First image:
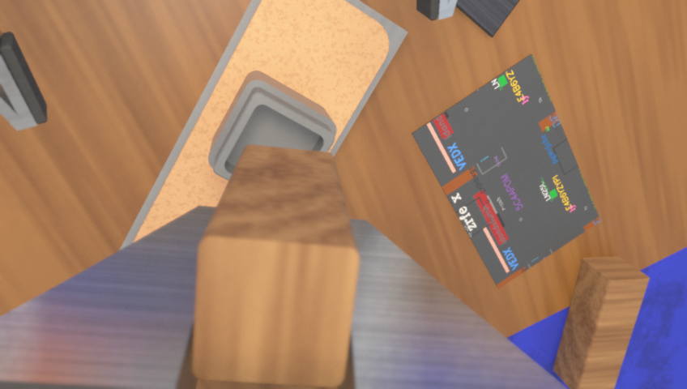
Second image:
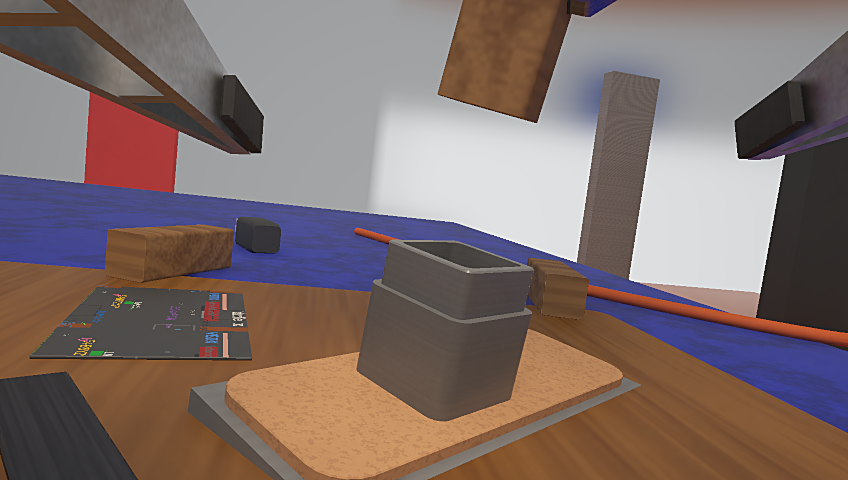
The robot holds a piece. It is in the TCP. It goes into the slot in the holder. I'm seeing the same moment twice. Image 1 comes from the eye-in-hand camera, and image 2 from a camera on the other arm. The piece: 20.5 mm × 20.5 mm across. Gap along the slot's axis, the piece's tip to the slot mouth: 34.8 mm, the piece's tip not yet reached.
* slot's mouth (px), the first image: (274, 153)
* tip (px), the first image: (285, 191)
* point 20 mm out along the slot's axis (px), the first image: (277, 173)
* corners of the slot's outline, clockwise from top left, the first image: (258, 101), (327, 139), (289, 203), (221, 168)
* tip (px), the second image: (489, 109)
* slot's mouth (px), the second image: (462, 254)
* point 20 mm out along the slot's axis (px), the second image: (480, 173)
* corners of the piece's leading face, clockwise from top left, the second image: (435, 94), (523, 118), (538, 123), (460, 102)
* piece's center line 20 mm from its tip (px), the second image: (515, 21)
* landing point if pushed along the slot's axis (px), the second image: (457, 253)
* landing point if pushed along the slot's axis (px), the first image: (278, 153)

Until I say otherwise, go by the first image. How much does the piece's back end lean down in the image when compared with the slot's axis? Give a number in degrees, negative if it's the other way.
-2.9

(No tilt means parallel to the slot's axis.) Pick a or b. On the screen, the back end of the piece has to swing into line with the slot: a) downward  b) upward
a

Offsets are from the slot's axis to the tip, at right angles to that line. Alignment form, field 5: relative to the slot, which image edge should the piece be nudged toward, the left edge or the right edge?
Left edge

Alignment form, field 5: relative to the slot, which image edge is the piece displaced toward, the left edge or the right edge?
Right edge

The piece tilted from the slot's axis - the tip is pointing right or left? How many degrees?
right, 4.7°

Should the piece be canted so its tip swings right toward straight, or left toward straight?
Left

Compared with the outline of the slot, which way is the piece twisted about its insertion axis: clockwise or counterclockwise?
It's twisted counterclockwise.

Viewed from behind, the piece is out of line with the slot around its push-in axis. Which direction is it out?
Counterclockwise

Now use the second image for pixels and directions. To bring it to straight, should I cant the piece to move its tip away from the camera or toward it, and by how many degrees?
Tip toward the camera, 3.5°

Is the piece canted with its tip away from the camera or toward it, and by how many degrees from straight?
Tip away from the camera, 3.5°
